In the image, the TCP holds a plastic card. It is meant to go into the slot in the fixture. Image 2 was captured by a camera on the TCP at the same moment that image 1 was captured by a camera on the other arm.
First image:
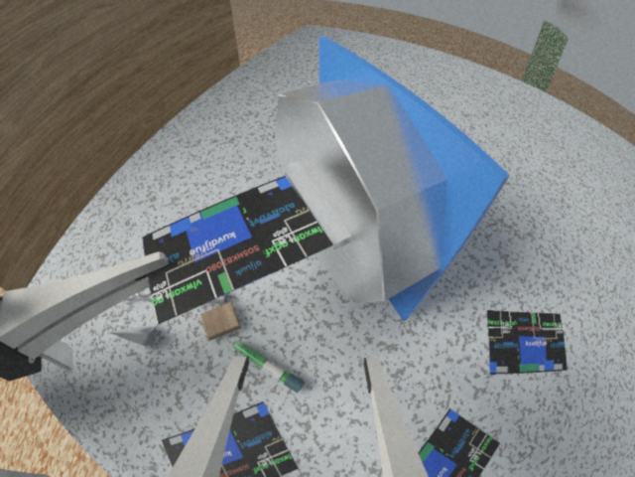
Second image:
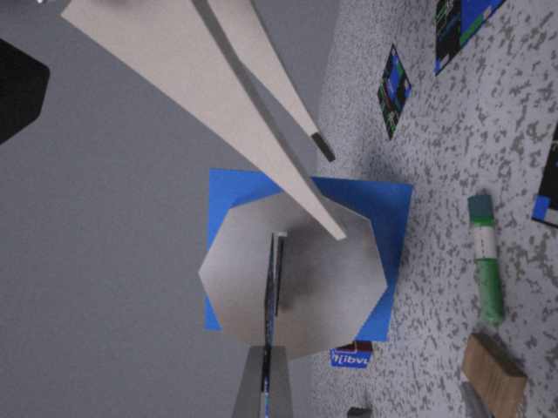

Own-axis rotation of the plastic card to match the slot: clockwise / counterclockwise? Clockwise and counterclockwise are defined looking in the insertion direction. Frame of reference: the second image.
clockwise
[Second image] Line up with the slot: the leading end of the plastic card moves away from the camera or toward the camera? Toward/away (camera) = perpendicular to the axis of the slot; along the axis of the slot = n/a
away
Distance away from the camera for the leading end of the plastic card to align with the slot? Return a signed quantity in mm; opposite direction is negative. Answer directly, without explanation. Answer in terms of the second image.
4.9
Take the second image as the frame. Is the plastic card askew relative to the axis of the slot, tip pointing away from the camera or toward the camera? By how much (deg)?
0°
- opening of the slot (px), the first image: (305, 204)
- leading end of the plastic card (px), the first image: (306, 206)
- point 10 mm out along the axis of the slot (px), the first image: (288, 211)
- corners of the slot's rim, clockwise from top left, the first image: (284, 171), (330, 241), (330, 243), (285, 173)
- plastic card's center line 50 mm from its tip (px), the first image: (212, 246)
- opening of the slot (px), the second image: (279, 279)
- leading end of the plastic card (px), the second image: (273, 273)
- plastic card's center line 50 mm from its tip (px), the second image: (270, 314)
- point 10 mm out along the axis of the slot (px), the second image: (279, 286)
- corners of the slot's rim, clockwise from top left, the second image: (281, 240), (283, 240), (277, 315), (275, 315)
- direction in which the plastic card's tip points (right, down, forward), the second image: [0.00, -0.23, 0.97]
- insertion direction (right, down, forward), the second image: [0.00, -0.23, 0.97]
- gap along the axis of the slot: 1.6 mm
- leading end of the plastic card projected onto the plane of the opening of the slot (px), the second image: (273, 271)
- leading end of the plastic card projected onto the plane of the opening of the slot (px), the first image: (309, 205)
